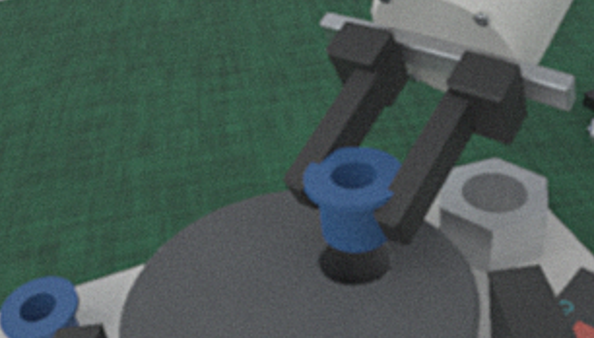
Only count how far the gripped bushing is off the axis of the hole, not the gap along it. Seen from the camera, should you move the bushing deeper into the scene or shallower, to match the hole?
Shallower
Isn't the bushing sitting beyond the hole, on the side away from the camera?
Yes
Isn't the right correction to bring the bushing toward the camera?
Yes
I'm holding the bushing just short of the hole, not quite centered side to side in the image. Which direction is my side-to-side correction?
Leftward.
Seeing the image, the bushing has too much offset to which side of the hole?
The right
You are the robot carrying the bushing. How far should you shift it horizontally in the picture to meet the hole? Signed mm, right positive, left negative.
-1 mm
